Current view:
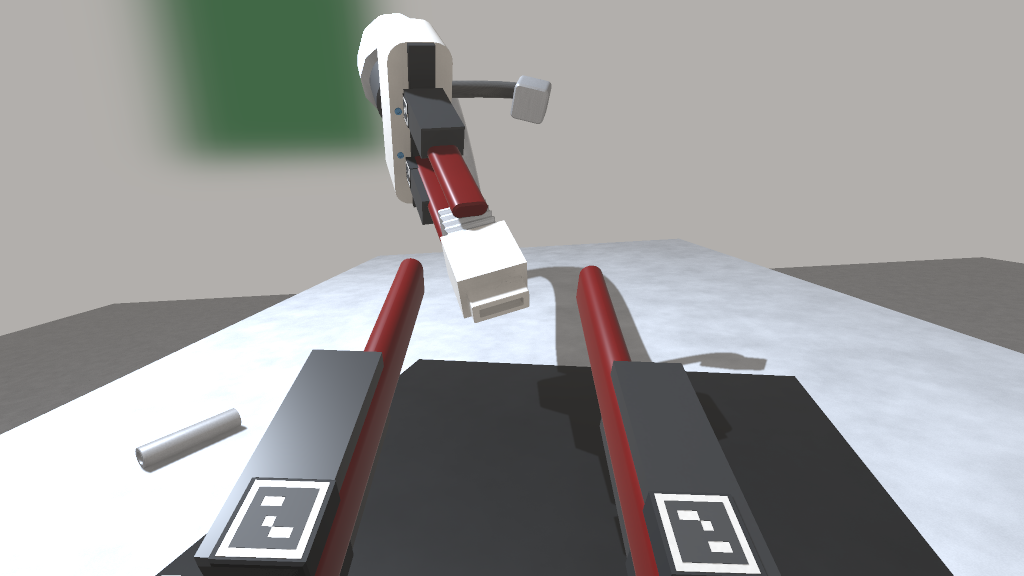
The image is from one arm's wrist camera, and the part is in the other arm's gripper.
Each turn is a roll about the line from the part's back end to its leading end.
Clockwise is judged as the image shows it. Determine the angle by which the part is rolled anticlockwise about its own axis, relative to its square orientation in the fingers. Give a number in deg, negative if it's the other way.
10
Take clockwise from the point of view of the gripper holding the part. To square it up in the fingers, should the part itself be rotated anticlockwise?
yes
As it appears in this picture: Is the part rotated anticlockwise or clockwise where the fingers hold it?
anticlockwise
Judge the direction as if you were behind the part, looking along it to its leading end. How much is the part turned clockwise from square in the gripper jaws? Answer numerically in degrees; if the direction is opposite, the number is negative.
10
